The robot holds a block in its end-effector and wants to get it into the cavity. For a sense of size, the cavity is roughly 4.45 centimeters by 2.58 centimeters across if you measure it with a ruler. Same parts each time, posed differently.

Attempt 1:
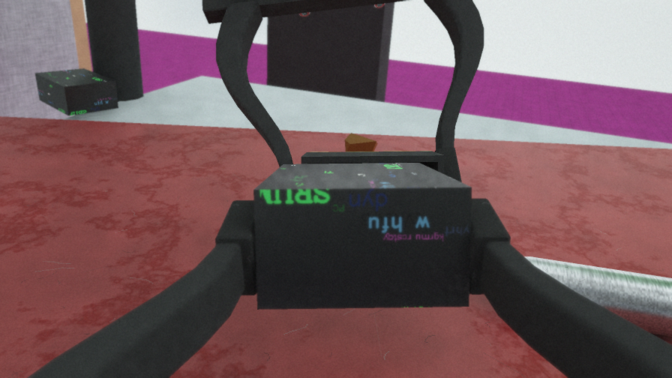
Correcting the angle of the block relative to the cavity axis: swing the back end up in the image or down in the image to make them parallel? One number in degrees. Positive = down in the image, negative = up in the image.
0
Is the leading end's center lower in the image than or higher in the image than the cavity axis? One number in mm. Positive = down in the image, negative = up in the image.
-1.0
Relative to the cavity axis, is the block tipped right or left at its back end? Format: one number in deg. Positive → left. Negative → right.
-1
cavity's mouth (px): [372, 199]
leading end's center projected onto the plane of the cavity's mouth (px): [351, 196]
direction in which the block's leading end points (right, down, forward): [-0.01, -0.13, 0.99]

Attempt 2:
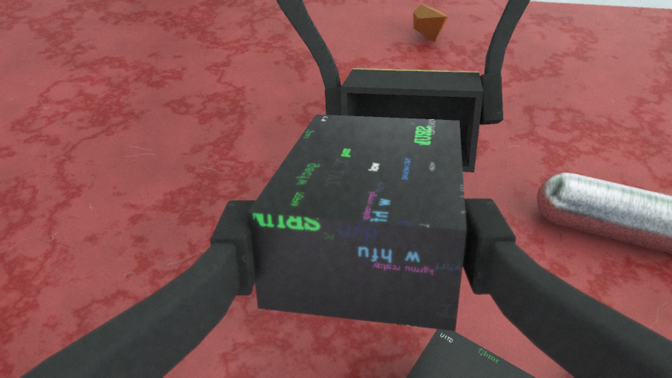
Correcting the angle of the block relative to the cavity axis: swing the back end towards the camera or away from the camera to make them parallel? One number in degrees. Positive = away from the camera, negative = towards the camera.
0
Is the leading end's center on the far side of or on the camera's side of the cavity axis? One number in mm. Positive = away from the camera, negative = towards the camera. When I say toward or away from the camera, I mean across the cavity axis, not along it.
-0.3
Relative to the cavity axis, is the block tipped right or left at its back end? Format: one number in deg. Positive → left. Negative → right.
0
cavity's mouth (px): [408, 130]
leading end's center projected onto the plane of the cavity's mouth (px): [392, 126]
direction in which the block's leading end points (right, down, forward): [0.19, -0.45, 0.87]

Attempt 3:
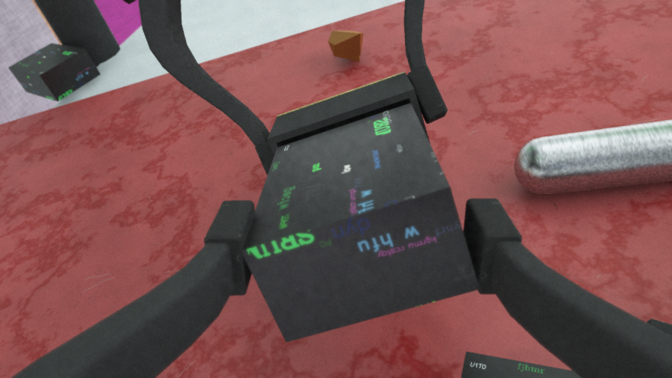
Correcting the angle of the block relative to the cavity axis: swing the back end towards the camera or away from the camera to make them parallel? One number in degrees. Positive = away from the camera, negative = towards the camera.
0
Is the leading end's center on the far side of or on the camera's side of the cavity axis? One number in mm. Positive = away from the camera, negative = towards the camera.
-0.2
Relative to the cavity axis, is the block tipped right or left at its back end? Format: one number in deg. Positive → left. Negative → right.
0
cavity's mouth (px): [354, 157]
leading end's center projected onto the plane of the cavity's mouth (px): [355, 156]
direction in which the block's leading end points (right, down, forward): [0.01, -0.41, 0.91]

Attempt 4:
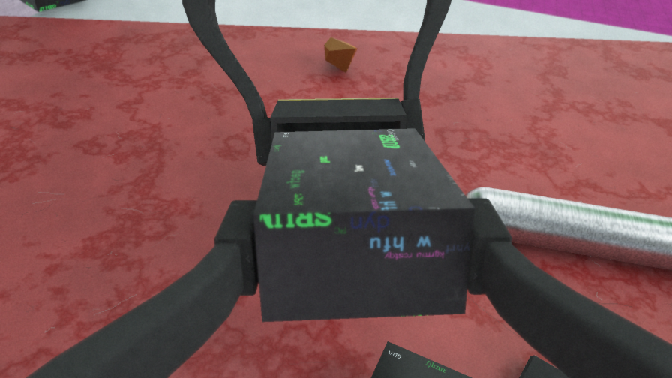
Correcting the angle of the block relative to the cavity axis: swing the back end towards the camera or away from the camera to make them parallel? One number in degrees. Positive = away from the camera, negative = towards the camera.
2
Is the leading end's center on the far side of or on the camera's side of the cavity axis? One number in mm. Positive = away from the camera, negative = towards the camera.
-5.3
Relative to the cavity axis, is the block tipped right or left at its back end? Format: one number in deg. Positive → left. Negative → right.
-3
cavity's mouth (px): [338, 156]
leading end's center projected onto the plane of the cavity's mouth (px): [344, 142]
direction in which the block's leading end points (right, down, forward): [-0.04, -0.36, 0.93]

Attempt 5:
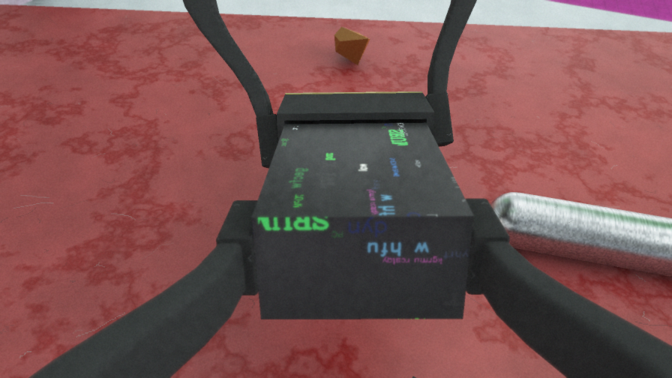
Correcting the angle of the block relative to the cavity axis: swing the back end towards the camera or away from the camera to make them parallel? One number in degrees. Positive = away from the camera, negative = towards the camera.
0
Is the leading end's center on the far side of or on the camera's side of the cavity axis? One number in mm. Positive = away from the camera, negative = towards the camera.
0.0
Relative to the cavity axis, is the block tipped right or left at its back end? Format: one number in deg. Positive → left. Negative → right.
0
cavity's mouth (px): [355, 158]
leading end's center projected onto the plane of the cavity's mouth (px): [355, 158]
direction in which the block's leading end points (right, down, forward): [0.01, -0.41, 0.91]

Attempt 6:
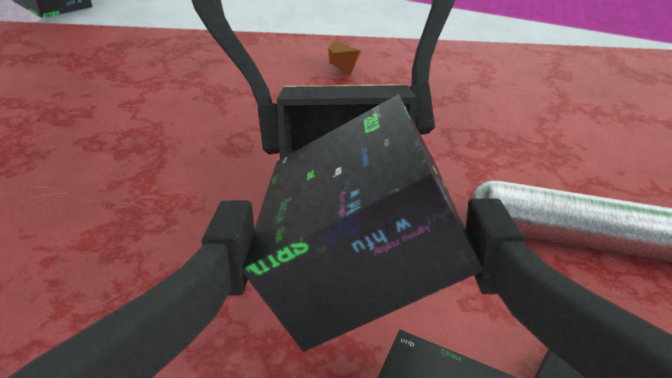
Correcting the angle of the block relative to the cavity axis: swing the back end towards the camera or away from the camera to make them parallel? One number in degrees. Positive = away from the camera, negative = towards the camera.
-3
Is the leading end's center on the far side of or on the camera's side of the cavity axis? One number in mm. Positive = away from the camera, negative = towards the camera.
0.8
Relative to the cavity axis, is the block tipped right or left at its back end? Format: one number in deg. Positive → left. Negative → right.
1
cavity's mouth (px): [346, 140]
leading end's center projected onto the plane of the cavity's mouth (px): [353, 141]
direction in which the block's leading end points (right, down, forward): [0.01, -0.41, 0.91]

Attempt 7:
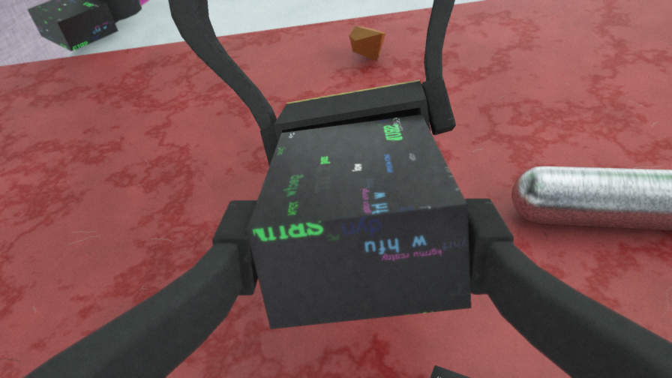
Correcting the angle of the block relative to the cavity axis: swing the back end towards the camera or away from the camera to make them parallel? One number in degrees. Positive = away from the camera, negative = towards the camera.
1
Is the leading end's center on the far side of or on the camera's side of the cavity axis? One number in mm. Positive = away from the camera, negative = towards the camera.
-0.2
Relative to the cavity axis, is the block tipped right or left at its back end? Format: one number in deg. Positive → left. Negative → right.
-3
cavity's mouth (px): [356, 156]
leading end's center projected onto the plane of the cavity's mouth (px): [356, 156]
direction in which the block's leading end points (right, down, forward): [0.01, -0.41, 0.91]

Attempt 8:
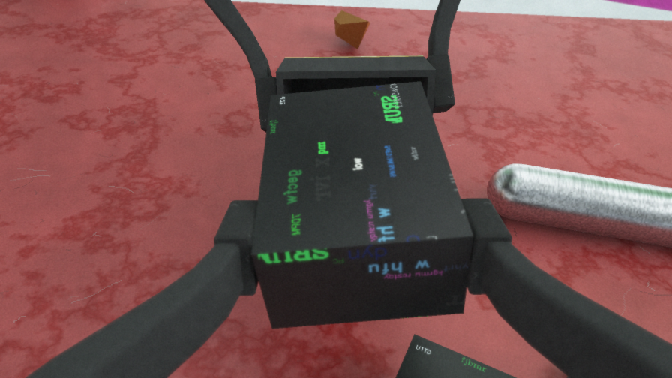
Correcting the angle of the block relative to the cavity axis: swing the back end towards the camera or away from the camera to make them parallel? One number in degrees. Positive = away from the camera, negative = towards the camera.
-17
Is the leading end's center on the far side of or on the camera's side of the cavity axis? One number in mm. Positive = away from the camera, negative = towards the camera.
-0.3
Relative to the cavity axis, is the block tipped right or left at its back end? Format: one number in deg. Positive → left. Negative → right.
-2
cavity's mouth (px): [355, 118]
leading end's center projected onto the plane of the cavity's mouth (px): [348, 118]
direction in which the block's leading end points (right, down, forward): [-0.04, -0.64, 0.77]
